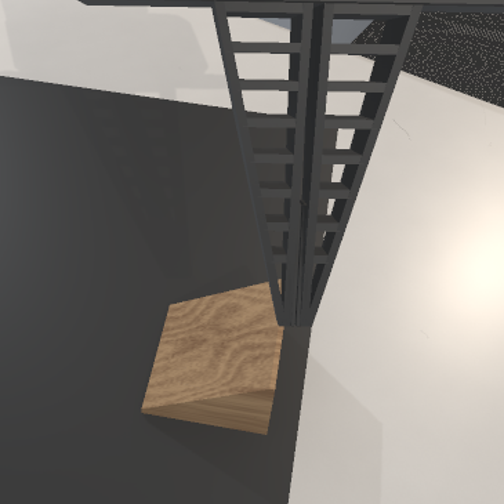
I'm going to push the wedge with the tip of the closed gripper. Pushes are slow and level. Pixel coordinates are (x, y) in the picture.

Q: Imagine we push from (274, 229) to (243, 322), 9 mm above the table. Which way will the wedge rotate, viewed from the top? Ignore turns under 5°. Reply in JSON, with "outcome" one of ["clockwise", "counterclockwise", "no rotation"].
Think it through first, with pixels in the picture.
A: In the picture, it goes mostly down.
The center of mass is at (233, 355).
The push's line passes through the center of mass.
Pushing down, through the center of mass, slides it with almost no turn.
Answer: {"outcome": "no rotation"}
